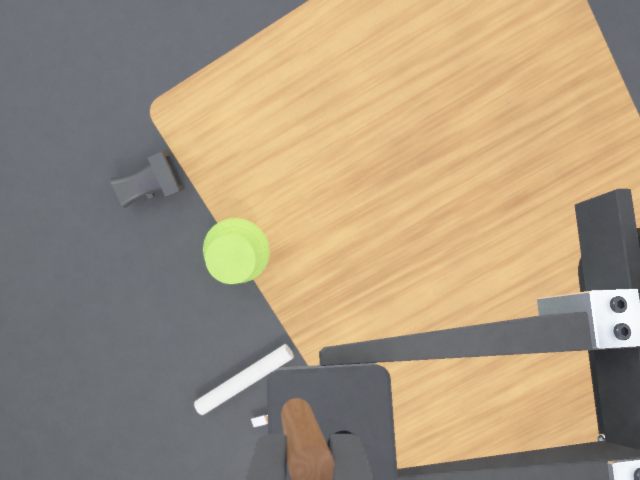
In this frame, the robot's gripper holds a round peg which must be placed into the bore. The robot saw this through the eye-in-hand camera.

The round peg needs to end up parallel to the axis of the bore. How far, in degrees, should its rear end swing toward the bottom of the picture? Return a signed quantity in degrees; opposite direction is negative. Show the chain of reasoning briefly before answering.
Tip at (296, 414)
30 mm back along its center line: (306, 447)
If it were straight, that would be at (293, 436)
The difference has a component of 11.0 px toward the bottom of the picture
At about 5.76 px/mm, that's 11.0 / 5.76 = 1.9 mm
Its rear end leans asin(1.9 / 30) = 4° that way, so its tip points toward the top of the picture
Answer: -4

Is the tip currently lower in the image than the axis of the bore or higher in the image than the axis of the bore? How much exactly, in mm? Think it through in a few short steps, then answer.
Tip at (296, 414), bore at (343, 448)
Gap along the axis ≈ 14.5 mm
Pushed straight in, it lands at (297, 406)
Its miss has a component of 41.8 px toward the top of the picture
Scale that way ≈ 4.01 px/mm
Offset = 41.8 / 4.01 = 10.4 mm
Answer: higher, 10.4 mm

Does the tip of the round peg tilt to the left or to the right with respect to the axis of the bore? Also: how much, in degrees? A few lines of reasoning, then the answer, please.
Tip at (296, 414)
30 mm back along its center line: (306, 447)
If it were straight, that would be at (293, 436)
The difference has a component of 12.9 px to the right
At about 5.52 px/mm, that's 12.9 / 5.52 = 2.3 mm
Its rear end leans asin(2.3 / 30) = 4° that way, so its tip points to the left
Answer: left, 4°
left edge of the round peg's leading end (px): (281, 414)
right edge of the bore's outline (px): (360, 448)
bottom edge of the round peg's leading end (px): (296, 429)
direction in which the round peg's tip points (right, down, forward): [-0.08, 0.10, 0.99]
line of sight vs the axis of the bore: 11°
